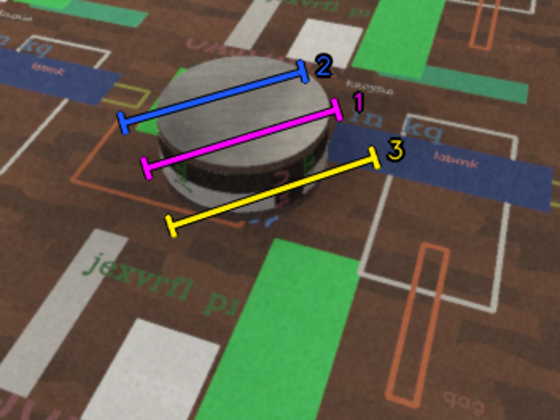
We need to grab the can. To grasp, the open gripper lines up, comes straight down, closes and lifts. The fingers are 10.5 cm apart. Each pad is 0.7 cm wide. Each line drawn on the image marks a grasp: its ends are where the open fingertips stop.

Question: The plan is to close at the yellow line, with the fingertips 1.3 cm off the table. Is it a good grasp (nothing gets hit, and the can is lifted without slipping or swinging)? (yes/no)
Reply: no
